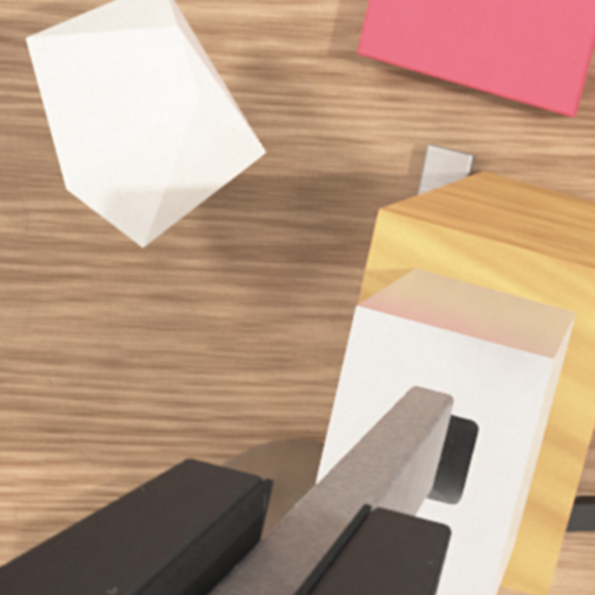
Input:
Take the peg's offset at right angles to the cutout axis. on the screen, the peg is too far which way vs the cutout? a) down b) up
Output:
b

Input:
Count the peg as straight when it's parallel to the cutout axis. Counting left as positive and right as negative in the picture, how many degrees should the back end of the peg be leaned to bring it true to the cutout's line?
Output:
3°

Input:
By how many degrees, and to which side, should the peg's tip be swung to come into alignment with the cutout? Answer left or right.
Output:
3 degrees, right

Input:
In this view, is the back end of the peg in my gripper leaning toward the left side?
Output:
No

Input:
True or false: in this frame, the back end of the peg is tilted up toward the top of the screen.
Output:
True

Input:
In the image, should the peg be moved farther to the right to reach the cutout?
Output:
No
